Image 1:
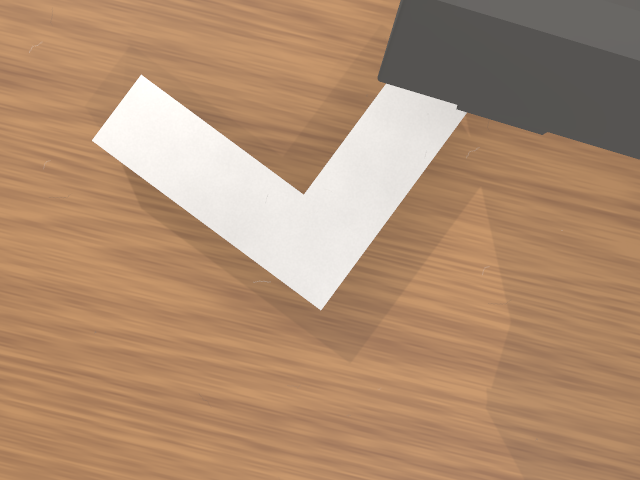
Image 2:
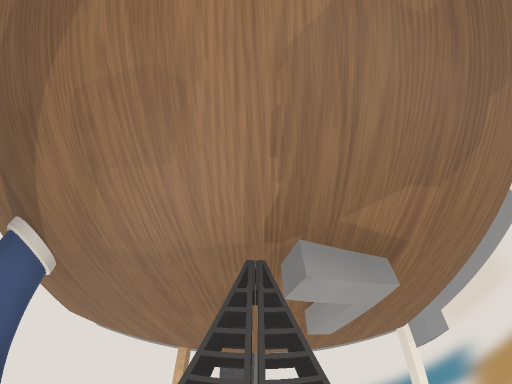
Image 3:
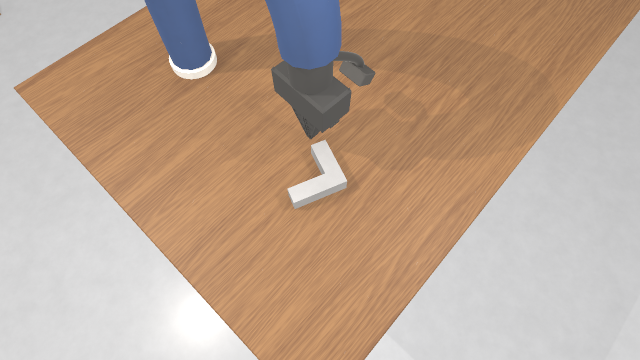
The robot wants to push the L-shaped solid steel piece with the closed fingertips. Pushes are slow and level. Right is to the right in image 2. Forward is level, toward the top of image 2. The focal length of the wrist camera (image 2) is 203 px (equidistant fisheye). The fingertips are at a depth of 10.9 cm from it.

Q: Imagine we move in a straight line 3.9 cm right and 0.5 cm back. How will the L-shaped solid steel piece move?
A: It slides, and turns clockwise by about 10° (seen from above).

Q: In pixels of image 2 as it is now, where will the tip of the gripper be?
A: [320, 272]
